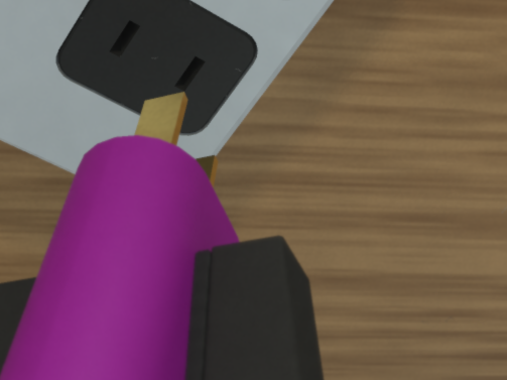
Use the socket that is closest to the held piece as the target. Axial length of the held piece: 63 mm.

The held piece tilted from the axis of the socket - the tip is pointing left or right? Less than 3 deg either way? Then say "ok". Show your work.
Tip at [182, 130]
30 mm back along its center line: [145, 285]
If it were straight, that would be at [184, 263]
The difference has a component of 38.8 px left
At about 8.19 px/mm, that's 38.8 / 8.19 = 4.7 mm
Its tail end leans asin(4.7 / 30) = 9° that way, so its tip points right
Final answer: right
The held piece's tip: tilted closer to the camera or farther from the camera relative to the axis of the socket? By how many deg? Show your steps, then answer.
If it were straight, the held piece would be seen about 33° from end-on
It's seen about 41° from end-on
Its tail end leans 41 - 33 = 8° farther from the camera, so its tip points closer to the camera
Final answer: 8 deg closer
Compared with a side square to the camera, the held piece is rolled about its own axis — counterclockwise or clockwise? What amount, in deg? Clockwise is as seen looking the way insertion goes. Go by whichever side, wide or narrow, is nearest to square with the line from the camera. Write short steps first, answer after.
Across its tip, its midline runs from [163, 134] to [202, 126]
Square to the camera, that would run from [162, 125] to [203, 135]
So it's rolled about 32° counterclockwise
Final answer: 32 deg counterclockwise
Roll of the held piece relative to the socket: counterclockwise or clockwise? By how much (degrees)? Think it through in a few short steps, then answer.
Across its tip, its midline runs from [163, 134] to [202, 126]
Matched to the socket, that would run from [172, 142] to [193, 117]
So it's rolled about 37° clockwise
Final answer: 37 deg clockwise
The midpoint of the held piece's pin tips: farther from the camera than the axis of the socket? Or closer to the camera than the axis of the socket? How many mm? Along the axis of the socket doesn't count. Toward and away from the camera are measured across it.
2.5 mm farther
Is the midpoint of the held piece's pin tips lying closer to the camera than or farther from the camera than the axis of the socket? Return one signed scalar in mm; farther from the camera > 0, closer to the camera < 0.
2.5
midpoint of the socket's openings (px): [157, 56]
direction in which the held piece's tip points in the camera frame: [0.08, -0.63, 0.78]
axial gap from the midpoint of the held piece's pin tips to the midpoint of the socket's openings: 19.1 mm
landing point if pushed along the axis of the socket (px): [182, 70]
